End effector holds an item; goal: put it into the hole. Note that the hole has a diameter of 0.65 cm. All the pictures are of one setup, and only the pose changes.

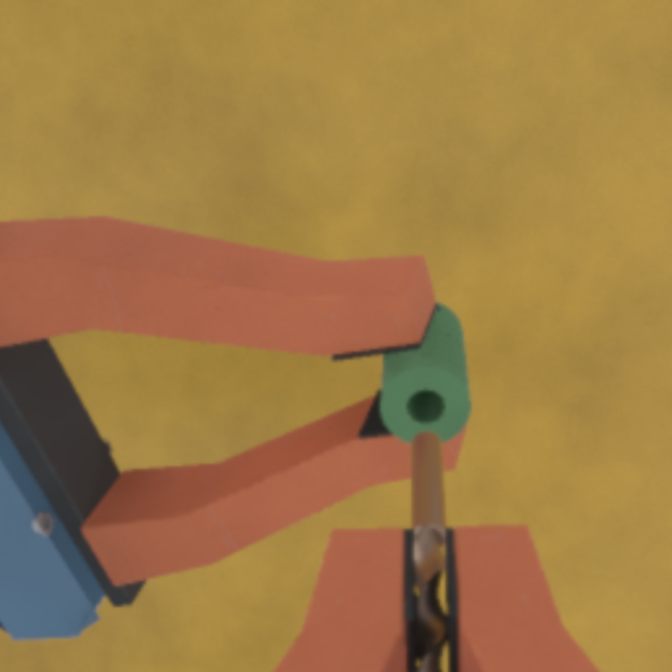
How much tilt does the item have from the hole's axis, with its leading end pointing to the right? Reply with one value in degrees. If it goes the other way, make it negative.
0
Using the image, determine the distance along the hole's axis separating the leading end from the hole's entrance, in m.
0.0116 m

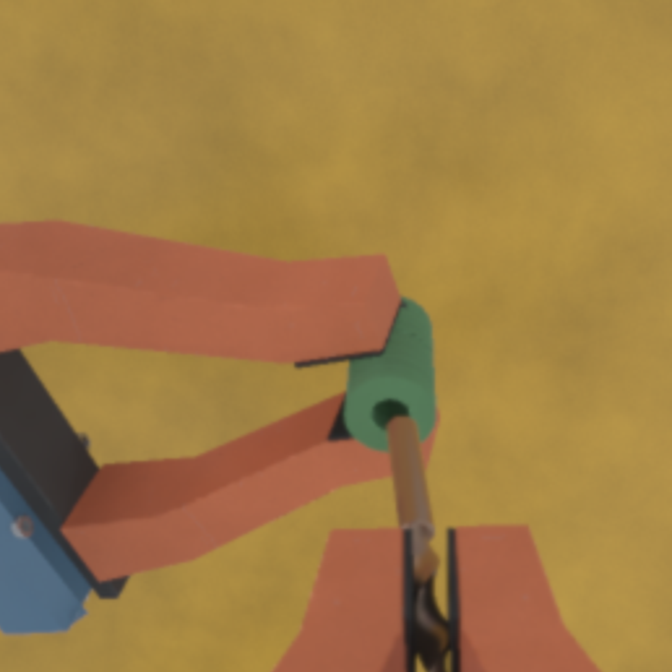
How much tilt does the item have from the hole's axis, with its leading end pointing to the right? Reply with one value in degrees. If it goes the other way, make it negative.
-5
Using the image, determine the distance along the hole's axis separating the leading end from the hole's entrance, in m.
0.0088 m

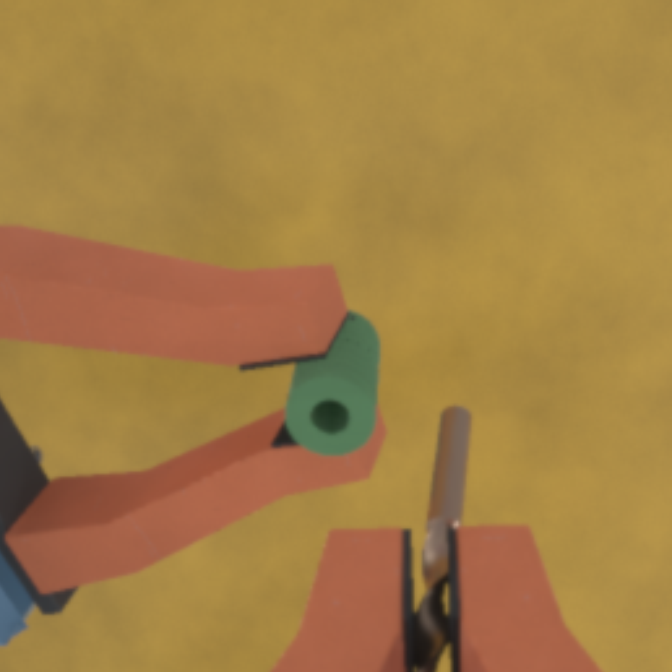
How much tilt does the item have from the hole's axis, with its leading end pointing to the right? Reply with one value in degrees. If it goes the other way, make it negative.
6
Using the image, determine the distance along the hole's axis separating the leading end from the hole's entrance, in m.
0.0109 m

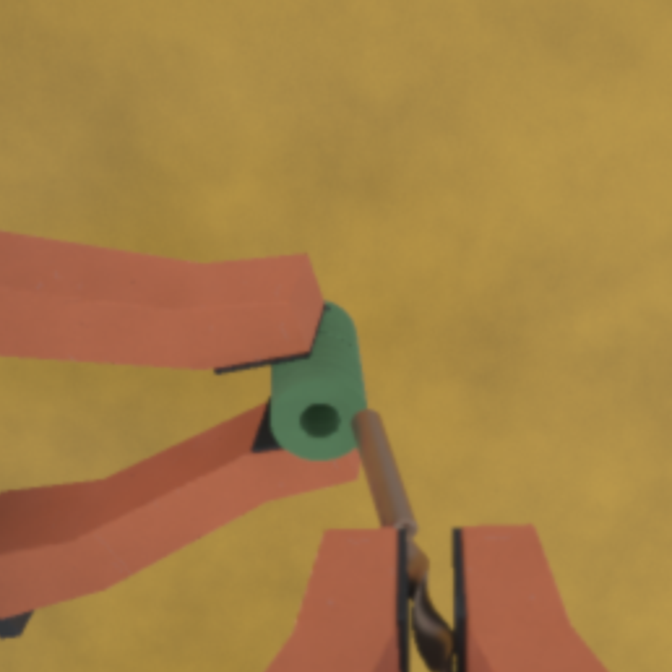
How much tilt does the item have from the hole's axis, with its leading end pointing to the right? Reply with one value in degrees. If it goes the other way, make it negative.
-7
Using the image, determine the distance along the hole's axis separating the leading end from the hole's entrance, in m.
0.0032 m

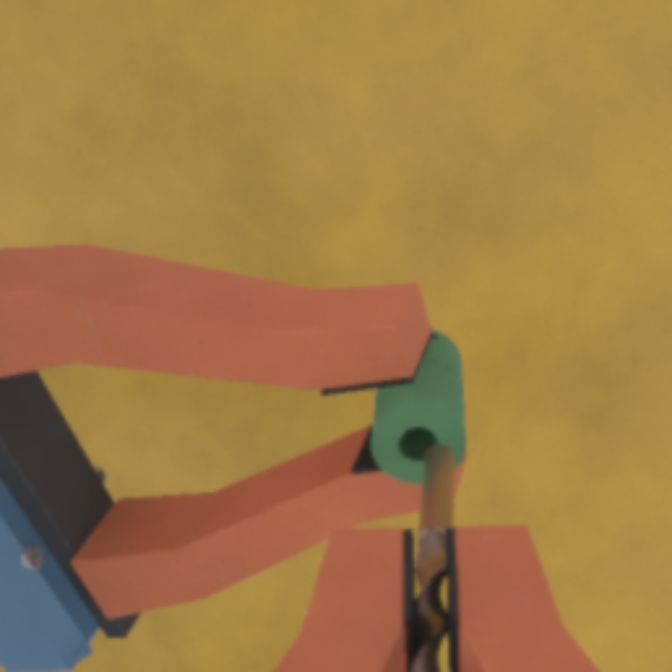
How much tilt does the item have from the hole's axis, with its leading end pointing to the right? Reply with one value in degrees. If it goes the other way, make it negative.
2
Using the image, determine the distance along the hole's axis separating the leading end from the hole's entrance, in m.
0.0014 m

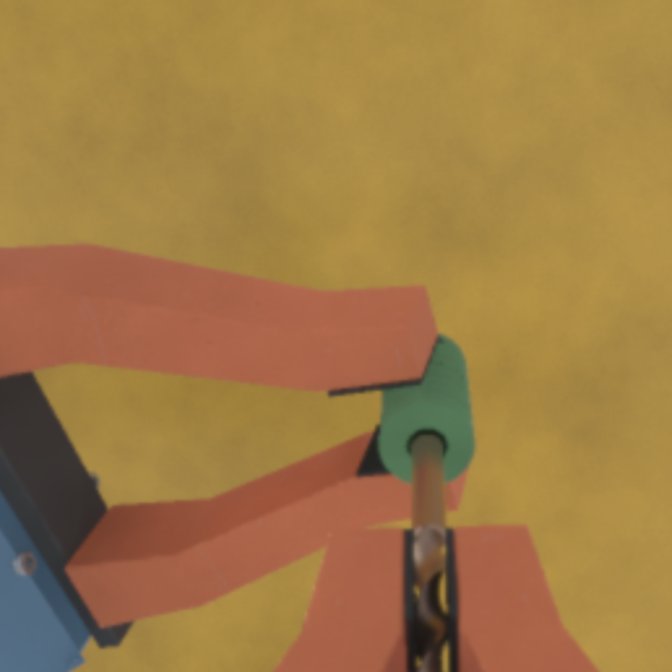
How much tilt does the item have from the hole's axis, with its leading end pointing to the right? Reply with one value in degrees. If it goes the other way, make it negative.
0
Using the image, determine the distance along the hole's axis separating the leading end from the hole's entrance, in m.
0.0002 m

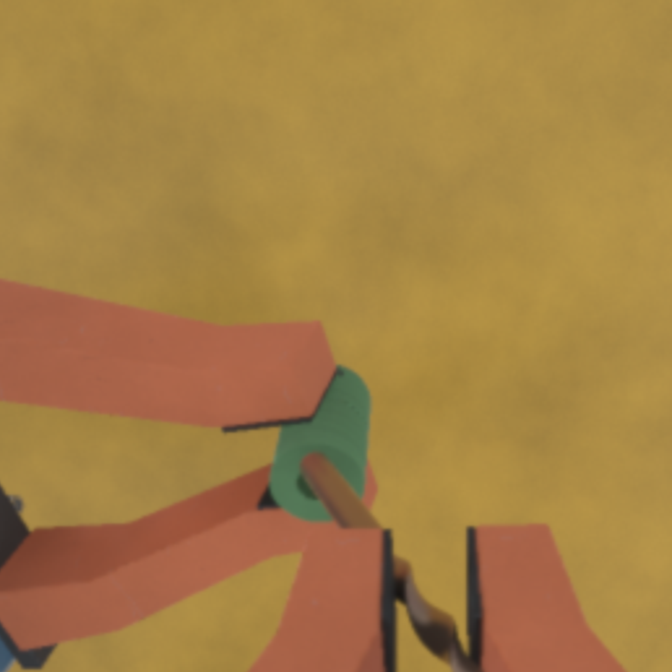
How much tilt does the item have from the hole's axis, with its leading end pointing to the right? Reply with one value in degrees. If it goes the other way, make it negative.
-23
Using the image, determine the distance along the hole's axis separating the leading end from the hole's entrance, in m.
0.0010 m

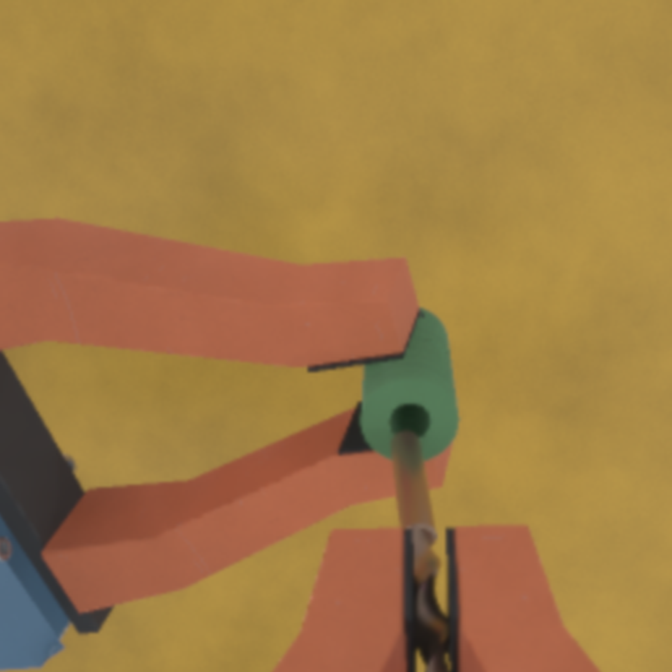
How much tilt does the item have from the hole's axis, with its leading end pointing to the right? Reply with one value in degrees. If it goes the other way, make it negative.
-3
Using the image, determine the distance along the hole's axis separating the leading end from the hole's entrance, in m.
0.0003 m
